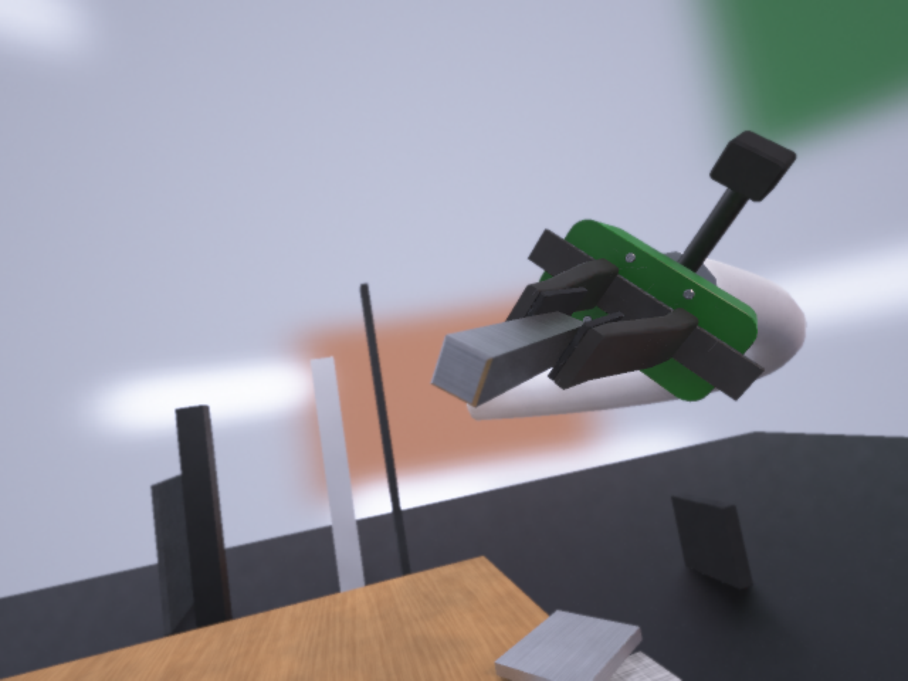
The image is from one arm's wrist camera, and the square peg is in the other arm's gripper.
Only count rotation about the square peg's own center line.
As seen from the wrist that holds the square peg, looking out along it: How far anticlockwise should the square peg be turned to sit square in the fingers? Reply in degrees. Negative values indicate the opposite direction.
13
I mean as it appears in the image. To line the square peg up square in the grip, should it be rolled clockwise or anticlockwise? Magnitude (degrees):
Clockwise, 13°
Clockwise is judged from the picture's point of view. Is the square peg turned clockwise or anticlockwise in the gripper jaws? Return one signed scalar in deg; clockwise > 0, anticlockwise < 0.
-13
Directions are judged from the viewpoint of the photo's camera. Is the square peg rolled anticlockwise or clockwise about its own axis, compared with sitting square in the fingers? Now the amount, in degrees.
Anticlockwise, 13°
